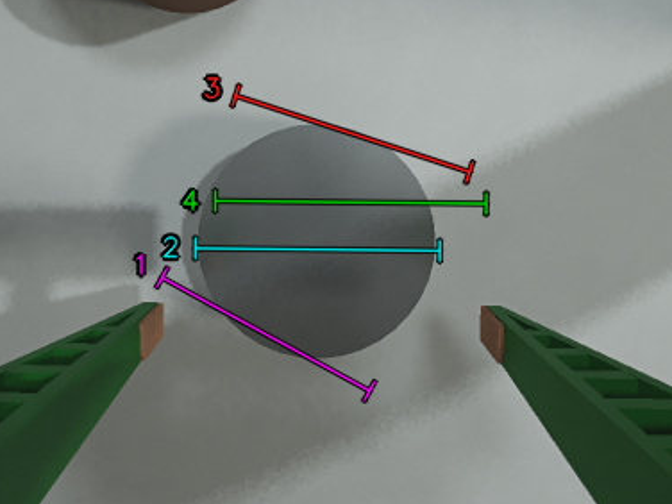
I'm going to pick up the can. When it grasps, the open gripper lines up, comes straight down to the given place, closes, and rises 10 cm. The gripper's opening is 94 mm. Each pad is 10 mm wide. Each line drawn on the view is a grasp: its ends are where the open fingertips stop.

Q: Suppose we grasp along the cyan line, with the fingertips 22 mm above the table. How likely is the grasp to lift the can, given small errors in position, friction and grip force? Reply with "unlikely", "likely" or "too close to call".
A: likely
